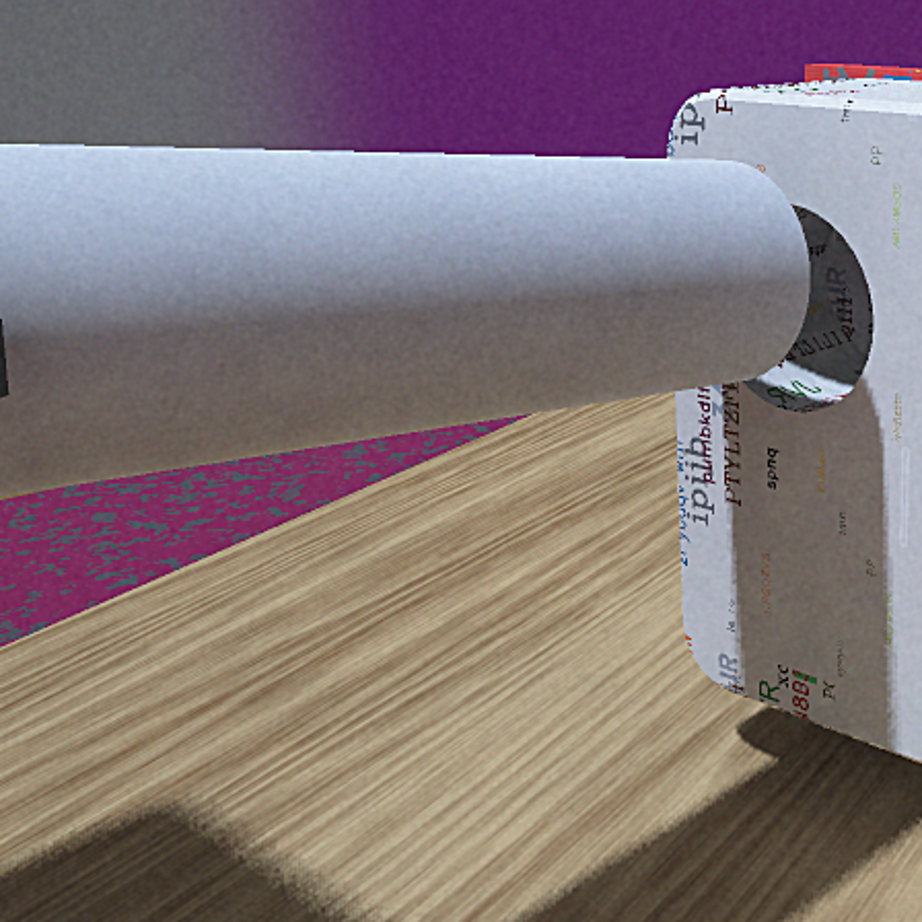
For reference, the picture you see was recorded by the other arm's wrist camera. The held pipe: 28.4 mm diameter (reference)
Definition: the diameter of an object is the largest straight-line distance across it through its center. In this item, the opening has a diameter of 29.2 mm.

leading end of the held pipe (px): (726, 272)
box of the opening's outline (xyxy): [709, 203, 872, 412]
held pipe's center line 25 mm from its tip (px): (577, 282)
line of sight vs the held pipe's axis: 43°
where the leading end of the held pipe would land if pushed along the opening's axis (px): (789, 258)
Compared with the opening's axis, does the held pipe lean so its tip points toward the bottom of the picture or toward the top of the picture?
down
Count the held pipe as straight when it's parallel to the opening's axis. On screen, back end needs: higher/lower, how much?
Lower, 6°
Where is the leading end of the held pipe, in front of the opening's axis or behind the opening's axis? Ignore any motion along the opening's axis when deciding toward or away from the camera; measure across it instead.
in front
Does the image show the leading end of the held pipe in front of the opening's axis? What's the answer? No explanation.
yes
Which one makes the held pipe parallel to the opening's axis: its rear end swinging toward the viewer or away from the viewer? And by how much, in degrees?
0°
